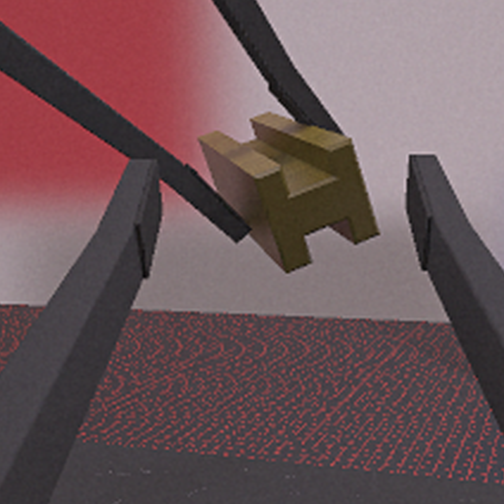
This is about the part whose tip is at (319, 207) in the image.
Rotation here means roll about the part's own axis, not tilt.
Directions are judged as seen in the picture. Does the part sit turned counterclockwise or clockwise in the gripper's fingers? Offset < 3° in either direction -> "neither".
Clockwise

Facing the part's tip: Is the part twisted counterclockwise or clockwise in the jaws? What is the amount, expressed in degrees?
Clockwise, 24°

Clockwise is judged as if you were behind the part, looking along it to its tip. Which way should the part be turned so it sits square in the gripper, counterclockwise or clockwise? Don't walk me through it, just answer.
Clockwise
